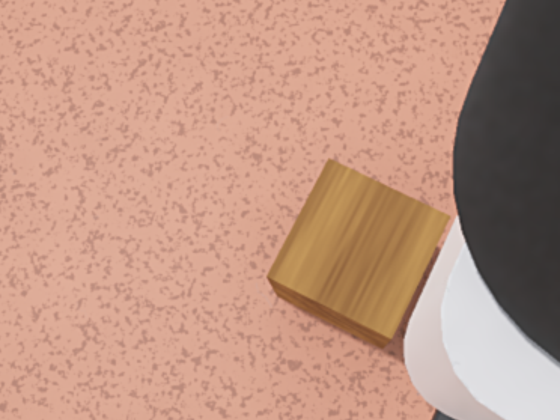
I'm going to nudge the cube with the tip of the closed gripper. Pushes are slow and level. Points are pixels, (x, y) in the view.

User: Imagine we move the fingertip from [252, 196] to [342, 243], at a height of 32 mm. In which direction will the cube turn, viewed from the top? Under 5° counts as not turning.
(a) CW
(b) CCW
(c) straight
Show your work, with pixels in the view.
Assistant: In the view, it goes mostly right.
The center of mass is at [357, 259]. Projected to the push's height, it's at [358, 252].
The push's line passes through the center of mass.
Pushing right, through the center of mass, slides it with almost no turn.
Answer: c
